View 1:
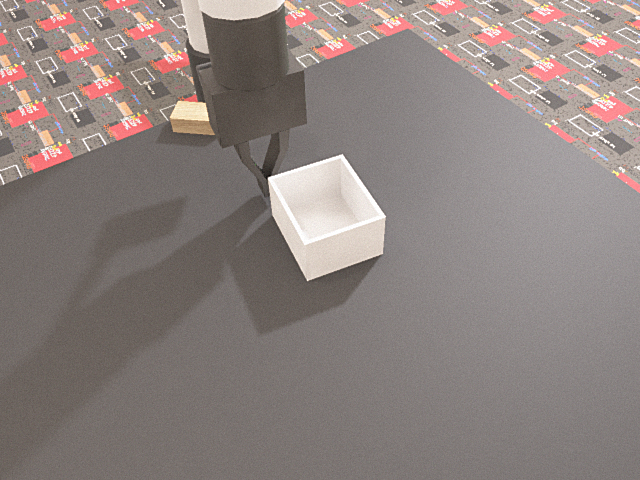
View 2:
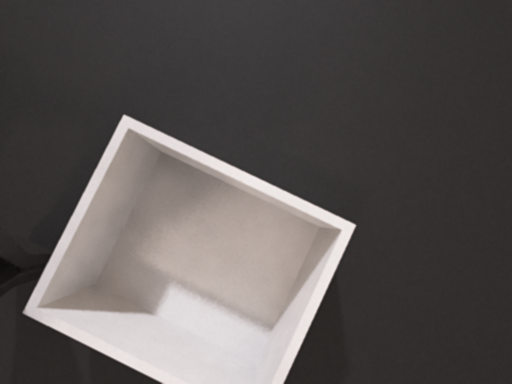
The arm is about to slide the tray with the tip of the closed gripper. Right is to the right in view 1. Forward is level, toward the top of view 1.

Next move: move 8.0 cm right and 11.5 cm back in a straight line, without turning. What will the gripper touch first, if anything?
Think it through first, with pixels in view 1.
Path of the gripper's tip: [266, 189] to [338, 267]
Height above the table: 1.0 cm to 1.0 cm
After 1.9 cm, a finger hits the tray at [285, 172].
Answer: The tray
